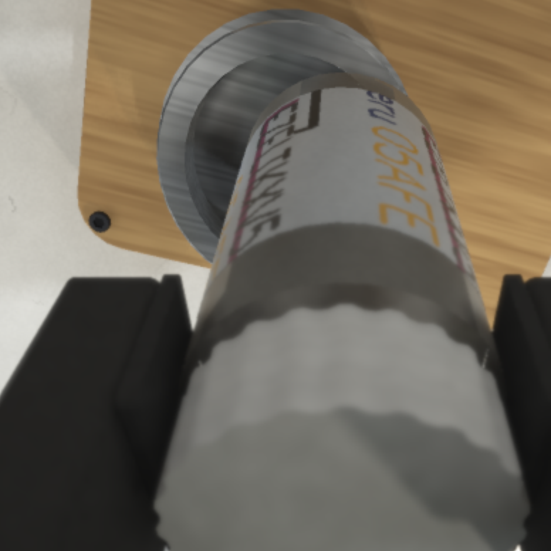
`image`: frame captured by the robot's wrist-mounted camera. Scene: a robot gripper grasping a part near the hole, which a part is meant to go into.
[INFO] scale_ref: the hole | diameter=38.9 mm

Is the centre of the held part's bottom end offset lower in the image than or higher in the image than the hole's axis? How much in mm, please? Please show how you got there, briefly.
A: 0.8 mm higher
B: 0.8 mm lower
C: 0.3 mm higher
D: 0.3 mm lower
Leading end at (342, 170), hole at (290, 170)
Gap along the axis ≈ 4.9 mm
Pushed straight in, it lands at (340, 165)
Its miss has a component of 4.4 px toward the top of the picture
Scale that way ≈ 5.53 px/mm
Offset = 4.4 / 5.53 = 0.8 mm
Answer: A

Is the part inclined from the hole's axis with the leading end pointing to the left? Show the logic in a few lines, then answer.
Leading end at (342, 170)
50 mm back along its center line: (342, 354)
If it were straight, that would be at (379, 261)
The difference has a component of 34.3 px to the left
At about 8.84 px/mm, that's 34.3 / 8.84 = 3.9 mm
Its rear end leans asin(3.9 / 50) = 4° that way, so its leading end points to the right
Answer: no

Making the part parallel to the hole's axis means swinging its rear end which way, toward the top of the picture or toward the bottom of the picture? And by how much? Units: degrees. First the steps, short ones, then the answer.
Leading end at (342, 170)
50 mm back along its center line: (342, 354)
If it were straight, that would be at (379, 261)
The difference has a component of 97.4 px toward the bottom of the picture
At about 8.18 px/mm, that's 97.4 / 8.18 = 11.9 mm
Its rear end leans asin(11.9 / 50) = 14° that way, so its leading end points toward the top of the picture
Answer: up, 14°

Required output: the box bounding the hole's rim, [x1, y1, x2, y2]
[184, 54, 393, 268]

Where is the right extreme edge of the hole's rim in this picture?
(393, 168)

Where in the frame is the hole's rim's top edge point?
(286, 53)

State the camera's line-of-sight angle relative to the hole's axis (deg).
11°

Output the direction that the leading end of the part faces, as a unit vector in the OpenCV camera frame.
[0.00, -0.67, 0.74]

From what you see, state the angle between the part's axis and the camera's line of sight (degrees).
25°

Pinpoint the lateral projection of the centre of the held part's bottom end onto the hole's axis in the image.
(291, 175)

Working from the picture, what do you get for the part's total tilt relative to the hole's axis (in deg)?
15°
